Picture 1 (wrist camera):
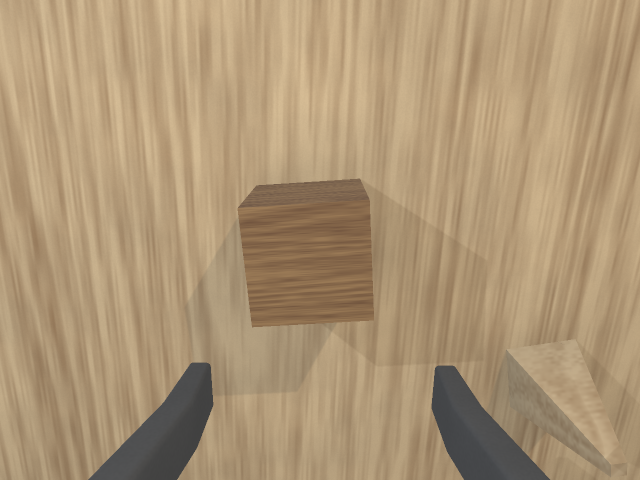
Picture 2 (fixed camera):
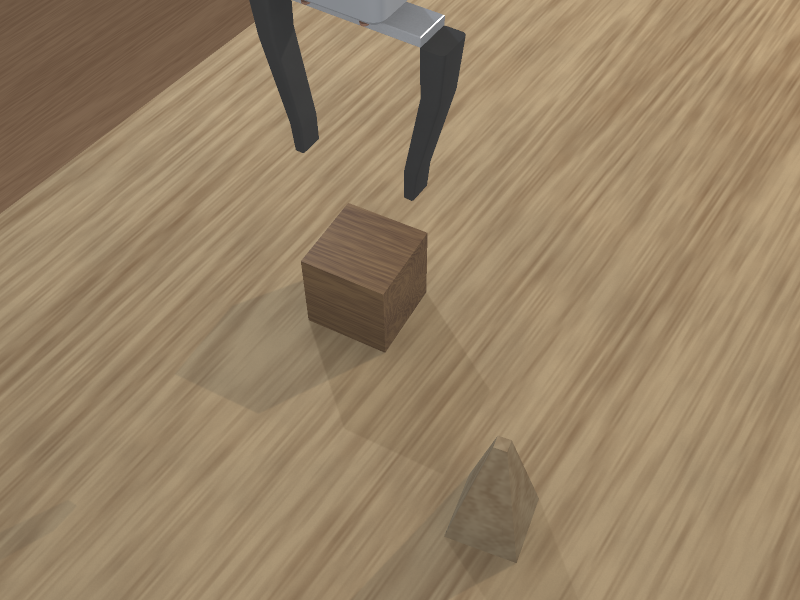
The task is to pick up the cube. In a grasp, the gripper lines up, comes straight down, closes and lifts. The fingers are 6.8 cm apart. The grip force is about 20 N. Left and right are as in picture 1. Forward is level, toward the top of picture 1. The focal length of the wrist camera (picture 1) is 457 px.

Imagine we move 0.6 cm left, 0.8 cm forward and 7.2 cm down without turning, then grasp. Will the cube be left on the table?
Yes.

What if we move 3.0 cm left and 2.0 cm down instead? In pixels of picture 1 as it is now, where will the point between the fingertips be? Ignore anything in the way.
(237, 352)

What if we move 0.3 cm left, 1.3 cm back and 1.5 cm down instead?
(314, 393)

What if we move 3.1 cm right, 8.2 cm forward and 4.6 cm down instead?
(412, 107)

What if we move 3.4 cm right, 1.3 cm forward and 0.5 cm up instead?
(440, 361)

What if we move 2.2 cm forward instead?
(322, 322)

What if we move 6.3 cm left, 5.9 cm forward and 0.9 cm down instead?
(107, 192)

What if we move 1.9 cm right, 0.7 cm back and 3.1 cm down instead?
(374, 354)

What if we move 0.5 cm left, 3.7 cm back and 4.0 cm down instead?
(310, 407)
